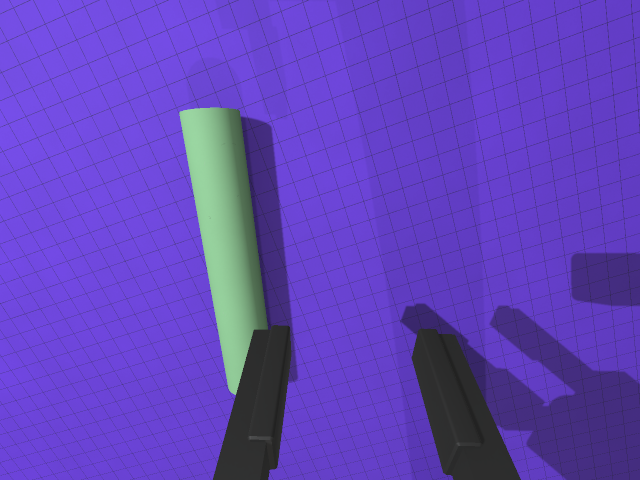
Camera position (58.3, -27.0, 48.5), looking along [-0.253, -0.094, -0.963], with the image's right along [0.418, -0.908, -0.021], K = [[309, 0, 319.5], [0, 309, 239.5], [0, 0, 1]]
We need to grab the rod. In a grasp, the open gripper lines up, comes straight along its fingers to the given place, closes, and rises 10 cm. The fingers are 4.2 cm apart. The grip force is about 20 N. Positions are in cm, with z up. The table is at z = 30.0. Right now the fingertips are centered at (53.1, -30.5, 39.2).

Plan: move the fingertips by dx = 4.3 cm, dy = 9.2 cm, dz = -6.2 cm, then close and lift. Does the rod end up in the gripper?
No

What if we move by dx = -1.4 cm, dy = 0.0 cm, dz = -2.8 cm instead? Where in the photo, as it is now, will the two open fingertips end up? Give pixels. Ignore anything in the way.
(285, 329) and (380, 331)

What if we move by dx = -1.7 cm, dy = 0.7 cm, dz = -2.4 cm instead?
(267, 333) and (366, 335)

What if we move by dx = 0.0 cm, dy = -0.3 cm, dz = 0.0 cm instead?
(299, 344) and (422, 347)

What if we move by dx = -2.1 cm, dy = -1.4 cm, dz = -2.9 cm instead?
(308, 352) and (401, 354)
